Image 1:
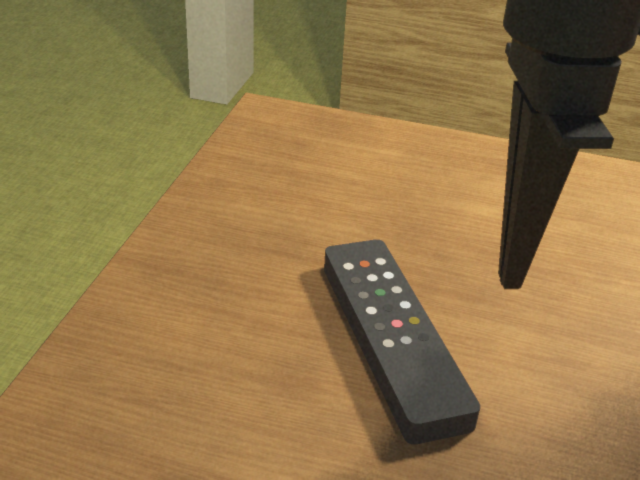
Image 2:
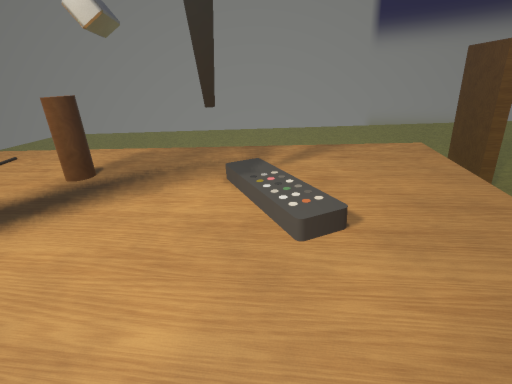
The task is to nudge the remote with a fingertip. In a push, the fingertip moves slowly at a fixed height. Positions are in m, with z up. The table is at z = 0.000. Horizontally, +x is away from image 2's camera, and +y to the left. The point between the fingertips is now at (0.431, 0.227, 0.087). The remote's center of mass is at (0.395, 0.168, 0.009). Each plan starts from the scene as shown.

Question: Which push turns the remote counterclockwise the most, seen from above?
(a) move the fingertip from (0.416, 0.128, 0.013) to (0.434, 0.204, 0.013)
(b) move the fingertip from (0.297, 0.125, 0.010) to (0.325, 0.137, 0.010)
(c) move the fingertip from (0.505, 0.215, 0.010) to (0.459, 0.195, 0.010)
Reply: (a)

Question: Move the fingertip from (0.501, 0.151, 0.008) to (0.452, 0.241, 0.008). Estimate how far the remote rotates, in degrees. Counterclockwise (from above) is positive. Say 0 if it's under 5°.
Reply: 30

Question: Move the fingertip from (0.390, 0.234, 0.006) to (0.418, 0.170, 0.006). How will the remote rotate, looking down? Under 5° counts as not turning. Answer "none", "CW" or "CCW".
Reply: CW

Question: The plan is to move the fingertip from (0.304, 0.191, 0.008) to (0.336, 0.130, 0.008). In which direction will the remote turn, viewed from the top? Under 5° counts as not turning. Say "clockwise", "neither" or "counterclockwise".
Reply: counterclockwise

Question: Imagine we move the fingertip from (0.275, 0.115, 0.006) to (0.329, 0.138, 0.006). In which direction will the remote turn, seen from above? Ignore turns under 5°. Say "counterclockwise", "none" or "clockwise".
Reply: none

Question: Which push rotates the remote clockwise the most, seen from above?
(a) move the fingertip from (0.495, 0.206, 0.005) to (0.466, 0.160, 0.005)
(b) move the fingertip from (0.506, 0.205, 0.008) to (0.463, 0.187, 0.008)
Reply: (a)

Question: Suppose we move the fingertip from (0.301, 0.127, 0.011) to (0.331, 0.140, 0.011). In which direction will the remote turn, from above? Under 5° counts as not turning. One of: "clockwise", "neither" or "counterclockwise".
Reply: neither

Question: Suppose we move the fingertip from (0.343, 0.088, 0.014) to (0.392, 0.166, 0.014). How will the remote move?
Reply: It slides, and turns clockwise by about 15° (seen from above).

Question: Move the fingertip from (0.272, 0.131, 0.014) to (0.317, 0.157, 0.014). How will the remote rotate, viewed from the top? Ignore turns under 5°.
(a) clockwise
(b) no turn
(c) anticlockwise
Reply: b
